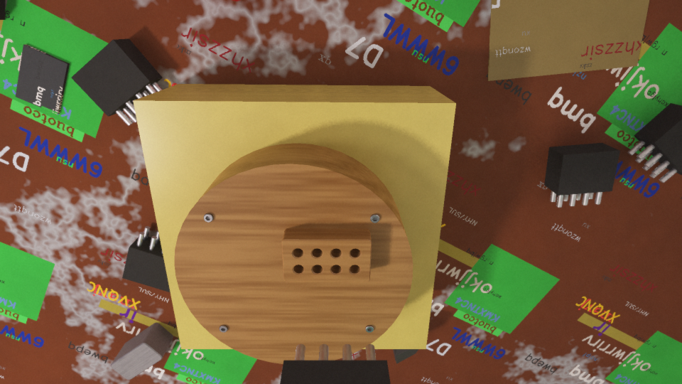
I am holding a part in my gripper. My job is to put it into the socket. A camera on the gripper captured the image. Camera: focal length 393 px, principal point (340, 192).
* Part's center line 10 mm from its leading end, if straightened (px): (335, 379)
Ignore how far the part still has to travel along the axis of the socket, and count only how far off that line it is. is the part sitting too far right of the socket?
yes
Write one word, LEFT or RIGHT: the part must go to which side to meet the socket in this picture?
LEFT
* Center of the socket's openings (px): (326, 261)
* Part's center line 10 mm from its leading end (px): (335, 379)
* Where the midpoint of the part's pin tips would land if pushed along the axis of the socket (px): (335, 291)
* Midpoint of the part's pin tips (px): (335, 356)
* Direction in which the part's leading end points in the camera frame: [-0.01, -0.39, 0.92]
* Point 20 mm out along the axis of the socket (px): (325, 291)
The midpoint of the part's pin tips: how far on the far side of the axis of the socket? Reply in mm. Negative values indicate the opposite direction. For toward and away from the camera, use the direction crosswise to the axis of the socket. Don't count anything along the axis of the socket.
15
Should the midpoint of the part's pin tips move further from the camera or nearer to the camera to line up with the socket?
Nearer
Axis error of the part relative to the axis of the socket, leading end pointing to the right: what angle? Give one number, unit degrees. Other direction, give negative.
0.0
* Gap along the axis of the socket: 37 mm
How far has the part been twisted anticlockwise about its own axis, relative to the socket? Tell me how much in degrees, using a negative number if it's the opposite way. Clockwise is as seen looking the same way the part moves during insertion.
0.0
